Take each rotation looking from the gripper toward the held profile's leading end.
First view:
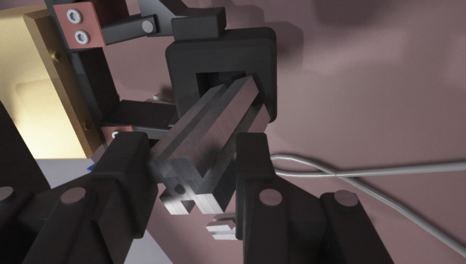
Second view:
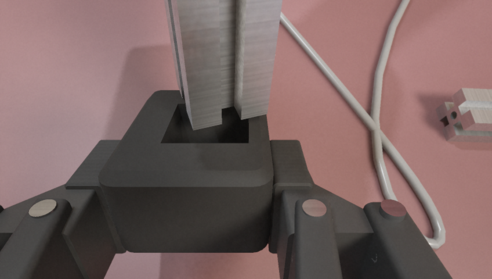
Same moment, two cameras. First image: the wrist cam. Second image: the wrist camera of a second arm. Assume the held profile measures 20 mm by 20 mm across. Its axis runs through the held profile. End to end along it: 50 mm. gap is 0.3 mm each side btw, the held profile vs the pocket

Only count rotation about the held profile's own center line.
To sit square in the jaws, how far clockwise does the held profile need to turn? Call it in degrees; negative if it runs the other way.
27
